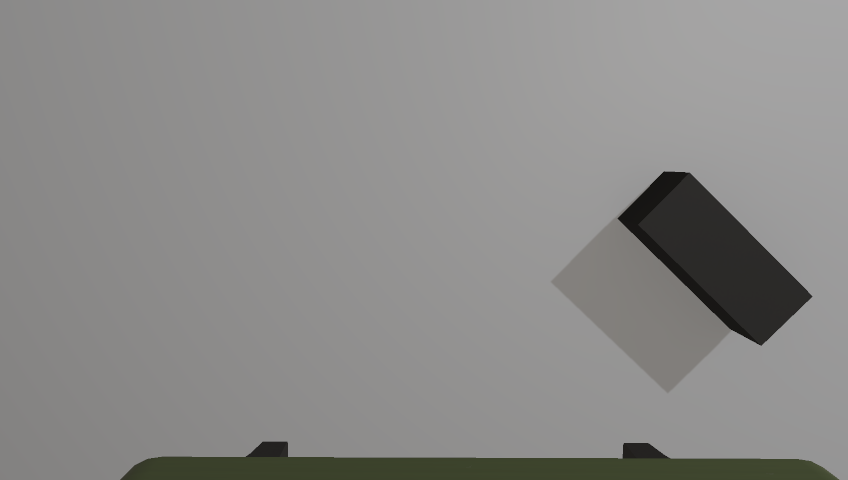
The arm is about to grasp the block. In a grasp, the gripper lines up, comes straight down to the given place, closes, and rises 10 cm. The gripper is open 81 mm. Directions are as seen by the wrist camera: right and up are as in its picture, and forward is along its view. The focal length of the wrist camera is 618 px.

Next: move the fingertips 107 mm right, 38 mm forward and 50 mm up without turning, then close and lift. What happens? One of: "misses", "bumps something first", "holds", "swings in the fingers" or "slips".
bumps something first

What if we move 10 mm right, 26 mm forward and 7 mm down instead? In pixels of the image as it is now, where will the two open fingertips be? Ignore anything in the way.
(343, 444) and (627, 445)
